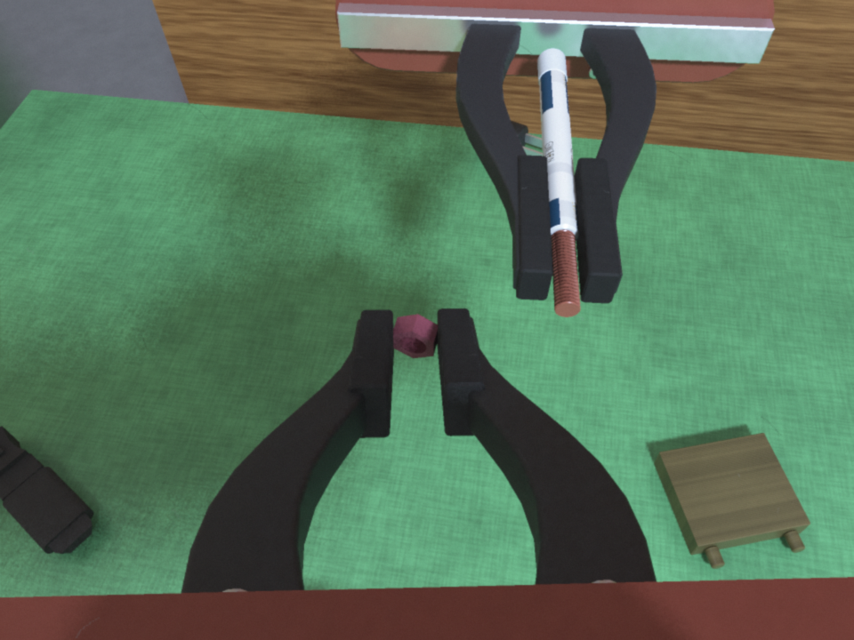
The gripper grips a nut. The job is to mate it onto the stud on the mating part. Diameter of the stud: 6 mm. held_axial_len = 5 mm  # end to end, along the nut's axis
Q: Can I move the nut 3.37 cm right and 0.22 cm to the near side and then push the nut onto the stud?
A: Not yet. Tilt the nut's back end 10 deg right, pivoting on its leading end. Then make that move, and slide it straight on.
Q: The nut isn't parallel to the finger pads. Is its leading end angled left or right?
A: Right
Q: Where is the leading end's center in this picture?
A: [418, 327]
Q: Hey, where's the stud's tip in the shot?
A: [567, 310]
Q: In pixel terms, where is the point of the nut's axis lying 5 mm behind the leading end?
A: [412, 345]
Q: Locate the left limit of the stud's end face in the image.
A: [554, 310]
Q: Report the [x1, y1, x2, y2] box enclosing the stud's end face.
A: [554, 302, 580, 317]
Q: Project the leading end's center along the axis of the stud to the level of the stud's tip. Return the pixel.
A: [419, 314]
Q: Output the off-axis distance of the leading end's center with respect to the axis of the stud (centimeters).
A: 3.38 cm
